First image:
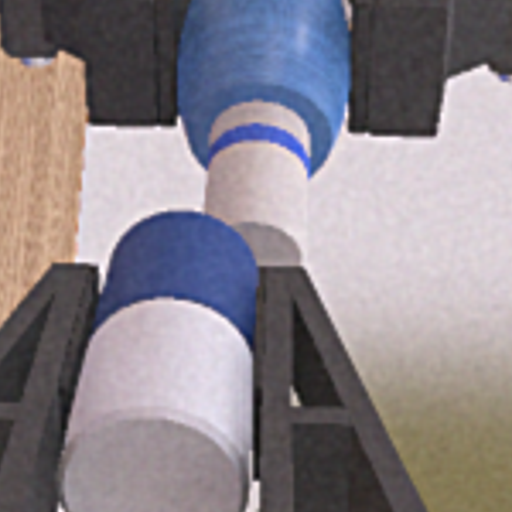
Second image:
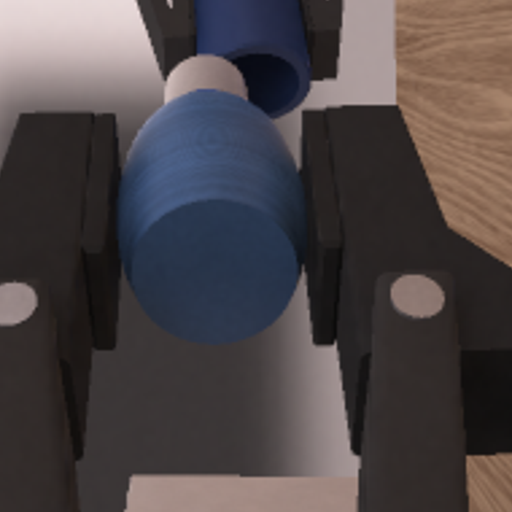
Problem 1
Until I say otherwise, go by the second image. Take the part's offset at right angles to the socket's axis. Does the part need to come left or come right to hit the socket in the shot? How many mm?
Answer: Right, 7 mm
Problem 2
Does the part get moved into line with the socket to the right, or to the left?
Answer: right
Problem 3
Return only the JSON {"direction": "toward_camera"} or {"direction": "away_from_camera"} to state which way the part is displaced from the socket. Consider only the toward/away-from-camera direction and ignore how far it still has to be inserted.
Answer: {"direction": "toward_camera"}
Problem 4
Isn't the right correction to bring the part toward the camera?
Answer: No
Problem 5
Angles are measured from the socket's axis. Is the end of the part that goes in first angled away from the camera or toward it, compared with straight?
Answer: away
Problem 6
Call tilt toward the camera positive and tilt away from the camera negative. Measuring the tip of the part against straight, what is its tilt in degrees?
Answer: -21°
